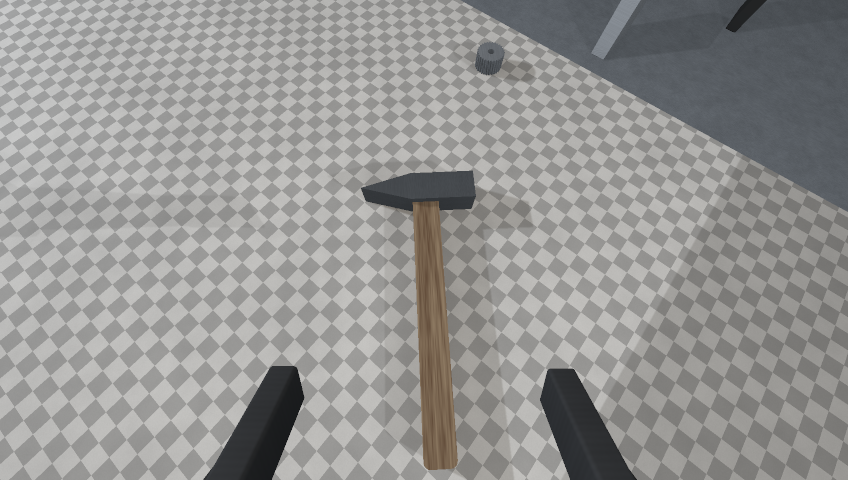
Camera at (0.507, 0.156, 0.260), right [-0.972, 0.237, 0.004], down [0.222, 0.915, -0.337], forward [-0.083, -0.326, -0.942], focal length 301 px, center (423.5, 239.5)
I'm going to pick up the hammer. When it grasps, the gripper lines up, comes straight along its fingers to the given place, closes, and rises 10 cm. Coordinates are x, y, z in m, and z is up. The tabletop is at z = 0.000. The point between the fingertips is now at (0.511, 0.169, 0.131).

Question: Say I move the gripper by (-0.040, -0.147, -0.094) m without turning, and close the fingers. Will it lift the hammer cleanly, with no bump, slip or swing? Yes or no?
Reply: No

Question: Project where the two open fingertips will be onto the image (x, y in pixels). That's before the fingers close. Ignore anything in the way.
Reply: (373, 174) and (482, 175)

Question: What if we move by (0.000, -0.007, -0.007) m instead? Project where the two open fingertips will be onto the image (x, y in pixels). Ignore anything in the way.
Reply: (306, 363) and (530, 365)

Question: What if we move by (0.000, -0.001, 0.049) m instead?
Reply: (222, 400) and (617, 403)

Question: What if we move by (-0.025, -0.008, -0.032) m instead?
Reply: (373, 346) and (559, 347)

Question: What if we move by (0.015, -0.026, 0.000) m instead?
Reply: (259, 325) and (487, 327)
